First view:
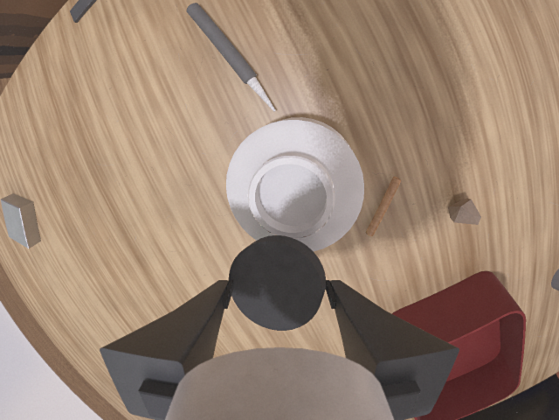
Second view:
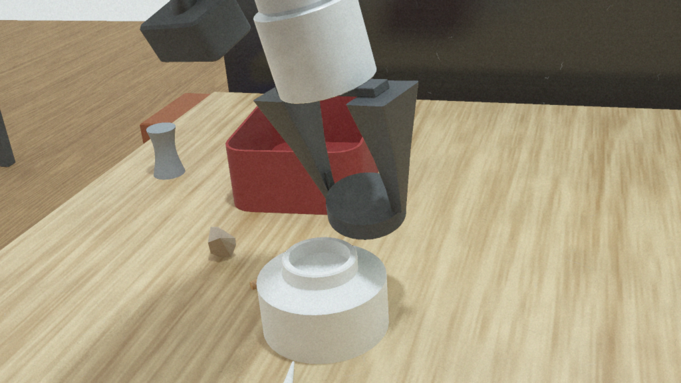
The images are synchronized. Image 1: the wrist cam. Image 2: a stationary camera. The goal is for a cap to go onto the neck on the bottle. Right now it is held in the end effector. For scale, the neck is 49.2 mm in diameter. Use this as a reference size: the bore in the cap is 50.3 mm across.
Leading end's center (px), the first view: (280, 279)
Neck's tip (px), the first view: (290, 199)
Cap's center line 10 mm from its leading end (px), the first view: (275, 286)
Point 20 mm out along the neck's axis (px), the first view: (285, 212)
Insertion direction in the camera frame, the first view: [0.16, -0.35, 0.92]
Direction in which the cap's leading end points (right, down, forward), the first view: [0.29, -0.16, 0.94]
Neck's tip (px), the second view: (319, 255)
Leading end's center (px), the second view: (366, 212)
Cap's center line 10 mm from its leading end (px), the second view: (365, 201)
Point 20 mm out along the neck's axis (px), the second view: (316, 228)
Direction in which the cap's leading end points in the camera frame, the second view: [0.09, 0.76, 0.64]
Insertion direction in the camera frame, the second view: [0.07, 0.89, 0.44]
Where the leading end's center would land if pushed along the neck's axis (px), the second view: (367, 229)
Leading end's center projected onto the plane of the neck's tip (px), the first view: (283, 267)

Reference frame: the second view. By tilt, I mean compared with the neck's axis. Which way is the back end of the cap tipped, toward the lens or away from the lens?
Toward the lens

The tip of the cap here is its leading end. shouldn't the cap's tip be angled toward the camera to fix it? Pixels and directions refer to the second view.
yes

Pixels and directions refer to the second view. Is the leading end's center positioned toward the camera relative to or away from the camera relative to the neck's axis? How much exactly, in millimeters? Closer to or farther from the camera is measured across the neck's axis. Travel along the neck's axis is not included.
29.5 mm away

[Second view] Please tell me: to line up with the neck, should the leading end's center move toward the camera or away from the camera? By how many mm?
29.5 mm toward

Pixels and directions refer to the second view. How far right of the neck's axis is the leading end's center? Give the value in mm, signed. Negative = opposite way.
33.6

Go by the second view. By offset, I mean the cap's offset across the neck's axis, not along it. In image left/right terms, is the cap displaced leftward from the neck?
No
